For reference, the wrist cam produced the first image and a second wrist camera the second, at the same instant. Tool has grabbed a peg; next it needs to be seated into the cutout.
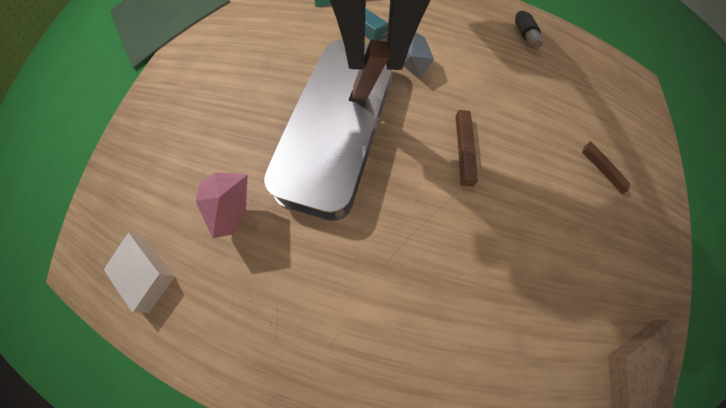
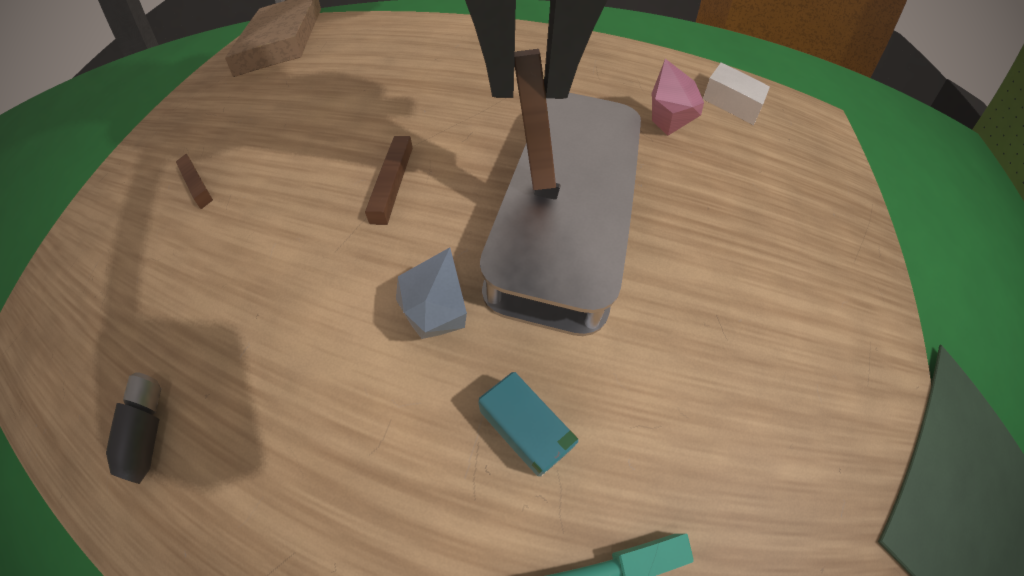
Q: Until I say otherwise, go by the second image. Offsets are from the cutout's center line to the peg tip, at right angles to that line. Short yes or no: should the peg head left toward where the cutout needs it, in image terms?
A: No
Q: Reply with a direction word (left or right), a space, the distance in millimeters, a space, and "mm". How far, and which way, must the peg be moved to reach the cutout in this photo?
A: right 2 mm
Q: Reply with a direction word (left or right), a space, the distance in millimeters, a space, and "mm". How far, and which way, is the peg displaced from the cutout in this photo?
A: left 2 mm
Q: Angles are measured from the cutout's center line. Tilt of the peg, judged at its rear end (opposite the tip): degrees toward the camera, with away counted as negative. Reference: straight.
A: -14°
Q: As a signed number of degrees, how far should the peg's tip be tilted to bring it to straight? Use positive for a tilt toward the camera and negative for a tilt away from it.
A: -14°
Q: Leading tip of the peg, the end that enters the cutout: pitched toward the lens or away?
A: Toward the lens
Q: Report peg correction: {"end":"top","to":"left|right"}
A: {"end":"top","to":"right"}
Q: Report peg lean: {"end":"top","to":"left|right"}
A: {"end":"top","to":"left"}
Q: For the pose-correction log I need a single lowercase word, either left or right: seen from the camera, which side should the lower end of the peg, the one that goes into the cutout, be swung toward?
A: left
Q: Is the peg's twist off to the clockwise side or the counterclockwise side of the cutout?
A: counterclockwise
